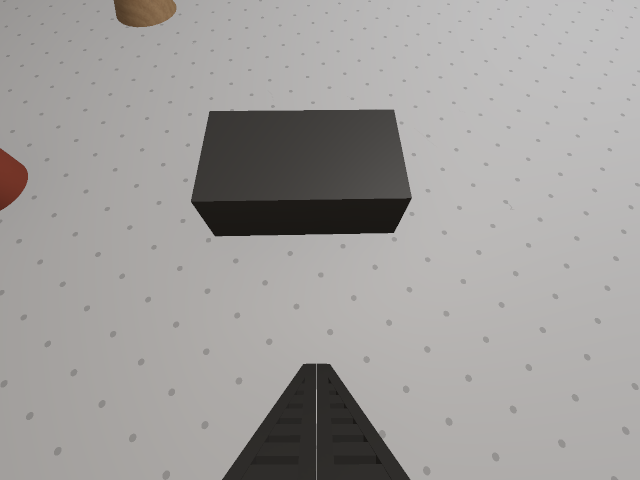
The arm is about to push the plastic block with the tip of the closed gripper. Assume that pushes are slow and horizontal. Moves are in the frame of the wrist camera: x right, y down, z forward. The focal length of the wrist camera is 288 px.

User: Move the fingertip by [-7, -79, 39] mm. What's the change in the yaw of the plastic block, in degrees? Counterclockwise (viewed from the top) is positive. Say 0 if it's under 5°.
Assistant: 0

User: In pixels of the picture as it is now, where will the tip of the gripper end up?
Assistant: [303, 176]

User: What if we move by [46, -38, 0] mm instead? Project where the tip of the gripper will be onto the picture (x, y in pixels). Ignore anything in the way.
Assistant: [451, 270]

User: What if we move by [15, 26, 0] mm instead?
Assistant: [360, 457]
